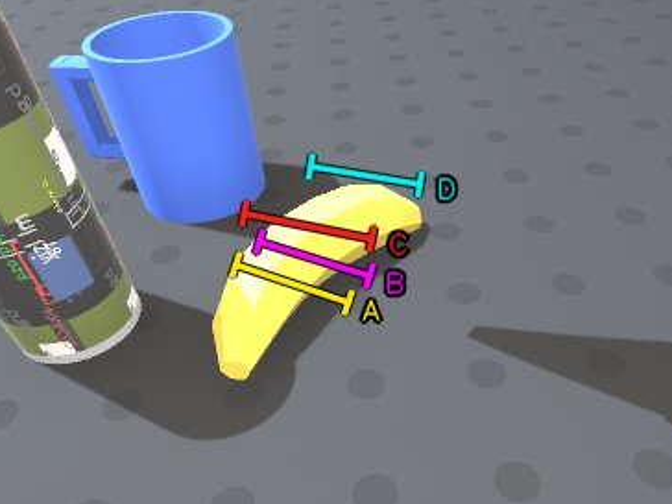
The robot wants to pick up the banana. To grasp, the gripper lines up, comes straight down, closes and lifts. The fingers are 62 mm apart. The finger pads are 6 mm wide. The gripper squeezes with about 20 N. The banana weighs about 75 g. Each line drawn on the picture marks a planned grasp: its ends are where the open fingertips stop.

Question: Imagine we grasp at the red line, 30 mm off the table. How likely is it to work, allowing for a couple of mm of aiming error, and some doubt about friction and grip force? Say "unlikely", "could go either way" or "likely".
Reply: unlikely
